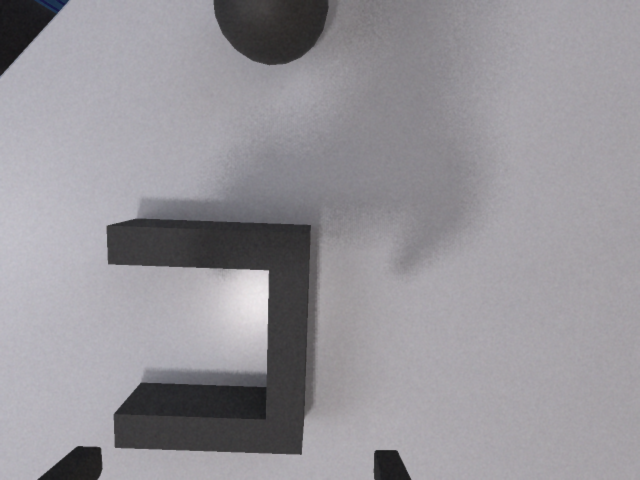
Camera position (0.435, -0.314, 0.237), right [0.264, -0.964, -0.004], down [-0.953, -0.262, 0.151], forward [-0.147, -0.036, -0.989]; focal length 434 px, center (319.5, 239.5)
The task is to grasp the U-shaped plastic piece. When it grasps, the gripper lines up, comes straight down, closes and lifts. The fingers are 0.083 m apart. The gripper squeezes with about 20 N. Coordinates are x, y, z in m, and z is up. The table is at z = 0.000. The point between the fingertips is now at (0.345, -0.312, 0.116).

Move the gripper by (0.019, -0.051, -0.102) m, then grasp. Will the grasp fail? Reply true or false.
true

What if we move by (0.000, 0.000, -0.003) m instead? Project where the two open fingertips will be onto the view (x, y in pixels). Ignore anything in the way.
(106, 452) and (372, 455)

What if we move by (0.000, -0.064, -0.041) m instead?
(307, 431) and (513, 433)

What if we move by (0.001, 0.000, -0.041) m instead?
(153, 390) and (362, 392)

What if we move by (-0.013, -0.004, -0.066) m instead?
(176, 392) and (356, 394)
